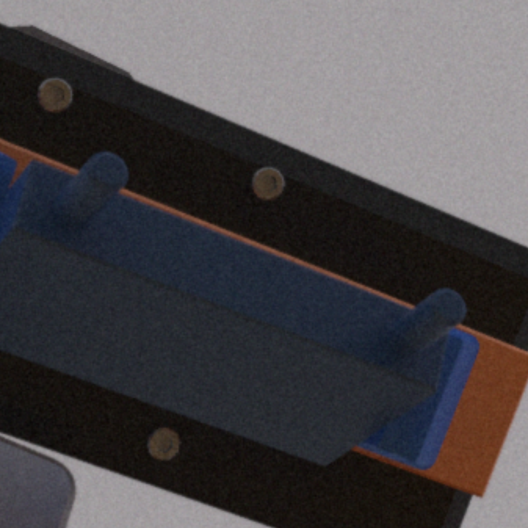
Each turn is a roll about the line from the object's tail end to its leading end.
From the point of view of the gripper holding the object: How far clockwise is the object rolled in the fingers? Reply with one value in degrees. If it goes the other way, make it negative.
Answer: 0
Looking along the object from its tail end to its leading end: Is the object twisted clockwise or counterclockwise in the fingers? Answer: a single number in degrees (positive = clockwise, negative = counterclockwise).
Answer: 0
